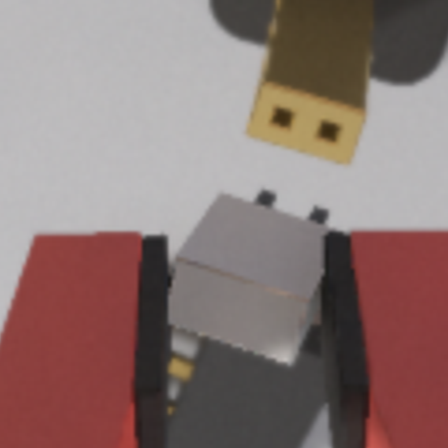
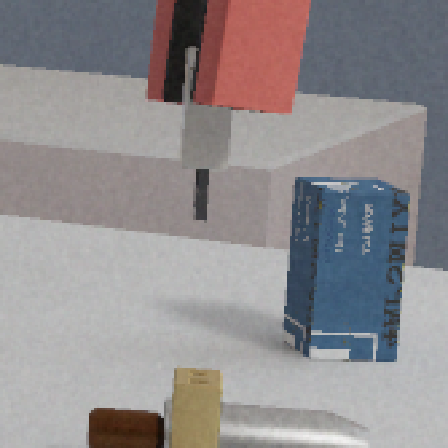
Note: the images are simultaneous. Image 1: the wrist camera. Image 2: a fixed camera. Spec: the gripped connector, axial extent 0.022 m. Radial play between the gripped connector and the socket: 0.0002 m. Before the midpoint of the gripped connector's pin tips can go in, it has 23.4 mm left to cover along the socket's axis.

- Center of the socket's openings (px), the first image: (305, 125)
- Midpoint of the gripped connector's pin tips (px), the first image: (294, 206)
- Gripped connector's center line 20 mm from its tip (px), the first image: (240, 298)
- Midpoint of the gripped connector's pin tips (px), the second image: (199, 212)
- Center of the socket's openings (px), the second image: (198, 376)
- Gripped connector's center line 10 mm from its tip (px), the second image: (204, 144)
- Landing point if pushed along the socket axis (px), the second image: (187, 376)
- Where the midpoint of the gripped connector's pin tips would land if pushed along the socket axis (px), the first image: (308, 113)
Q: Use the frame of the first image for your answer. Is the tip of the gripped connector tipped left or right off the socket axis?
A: Right
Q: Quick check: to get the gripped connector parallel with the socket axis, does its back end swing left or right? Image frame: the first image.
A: Right
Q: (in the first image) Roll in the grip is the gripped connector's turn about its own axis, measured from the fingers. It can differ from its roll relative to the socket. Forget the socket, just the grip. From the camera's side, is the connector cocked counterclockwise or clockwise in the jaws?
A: clockwise
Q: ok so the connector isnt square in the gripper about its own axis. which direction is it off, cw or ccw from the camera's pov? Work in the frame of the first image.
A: cw
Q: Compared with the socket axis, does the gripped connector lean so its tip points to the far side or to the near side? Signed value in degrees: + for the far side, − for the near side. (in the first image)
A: 1.4
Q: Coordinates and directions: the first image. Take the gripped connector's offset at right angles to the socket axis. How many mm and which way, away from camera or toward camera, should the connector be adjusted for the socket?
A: 1.4 mm away from the camera.
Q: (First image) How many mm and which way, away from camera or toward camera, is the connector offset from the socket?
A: 1.4 mm toward the camera.
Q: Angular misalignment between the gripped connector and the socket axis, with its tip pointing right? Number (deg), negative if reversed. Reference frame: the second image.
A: 0.1
